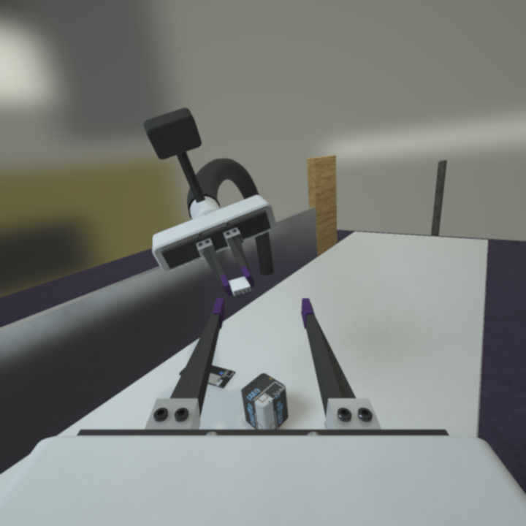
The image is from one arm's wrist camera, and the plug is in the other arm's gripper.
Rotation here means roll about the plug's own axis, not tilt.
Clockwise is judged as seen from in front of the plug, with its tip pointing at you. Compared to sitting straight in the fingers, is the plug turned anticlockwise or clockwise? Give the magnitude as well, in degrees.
clockwise, 8°
